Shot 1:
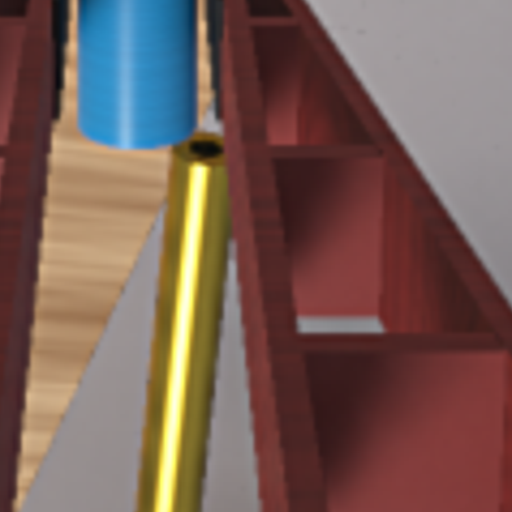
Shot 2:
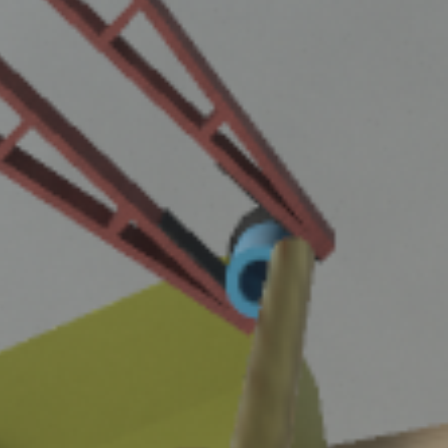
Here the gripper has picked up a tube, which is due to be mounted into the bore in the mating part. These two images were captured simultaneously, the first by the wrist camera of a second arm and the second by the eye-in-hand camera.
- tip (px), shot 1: [205, 148]
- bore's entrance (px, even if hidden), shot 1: [137, 122]
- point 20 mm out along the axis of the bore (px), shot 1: [137, 301]
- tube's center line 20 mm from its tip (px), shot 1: [188, 318]
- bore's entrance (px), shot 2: [262, 282]
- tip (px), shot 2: [292, 258]
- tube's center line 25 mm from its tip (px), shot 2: [283, 315]
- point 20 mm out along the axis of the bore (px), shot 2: [253, 314]
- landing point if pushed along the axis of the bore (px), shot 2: [293, 254]
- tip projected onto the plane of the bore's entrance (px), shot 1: [206, 121]
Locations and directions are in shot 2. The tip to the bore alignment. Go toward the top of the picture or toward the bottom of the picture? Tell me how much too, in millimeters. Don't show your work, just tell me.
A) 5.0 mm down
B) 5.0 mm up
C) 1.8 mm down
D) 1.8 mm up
A
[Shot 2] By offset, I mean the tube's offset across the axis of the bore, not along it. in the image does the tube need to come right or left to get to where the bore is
left
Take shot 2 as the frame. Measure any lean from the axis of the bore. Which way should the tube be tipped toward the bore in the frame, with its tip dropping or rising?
dropping
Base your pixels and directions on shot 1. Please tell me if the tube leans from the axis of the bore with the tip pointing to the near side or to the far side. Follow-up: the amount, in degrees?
4 degrees to the near side
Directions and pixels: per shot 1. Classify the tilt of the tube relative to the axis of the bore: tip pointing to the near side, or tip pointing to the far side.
near side
